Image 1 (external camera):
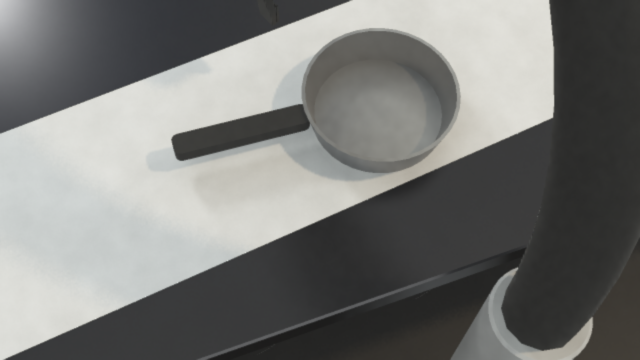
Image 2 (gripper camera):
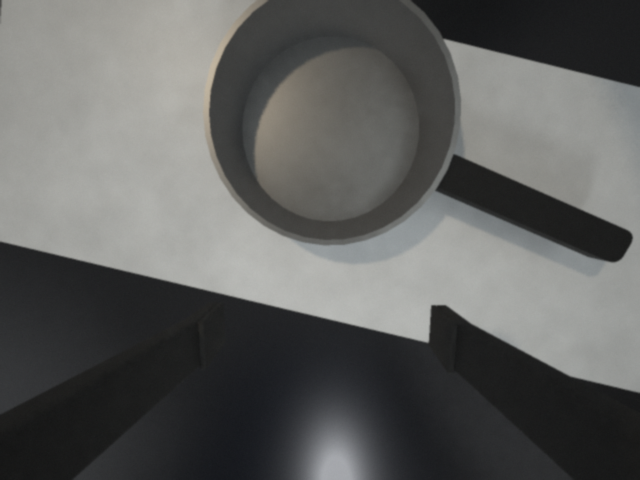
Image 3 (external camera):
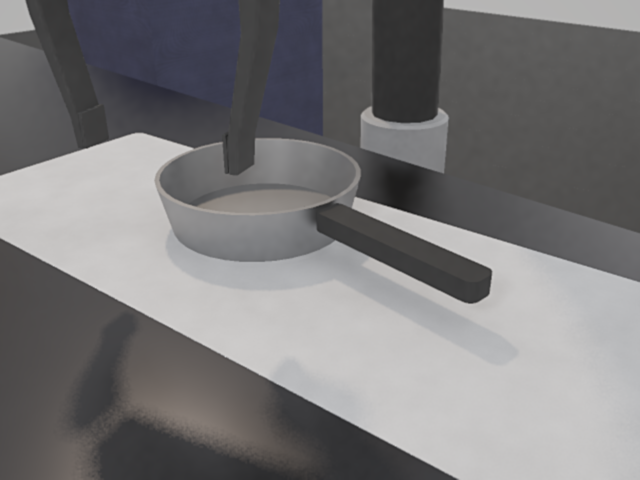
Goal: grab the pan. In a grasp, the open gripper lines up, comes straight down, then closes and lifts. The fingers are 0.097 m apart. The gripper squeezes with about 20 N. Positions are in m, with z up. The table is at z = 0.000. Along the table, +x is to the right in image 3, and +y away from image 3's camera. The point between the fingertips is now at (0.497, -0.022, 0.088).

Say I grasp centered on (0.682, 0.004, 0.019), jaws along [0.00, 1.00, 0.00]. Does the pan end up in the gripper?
No.
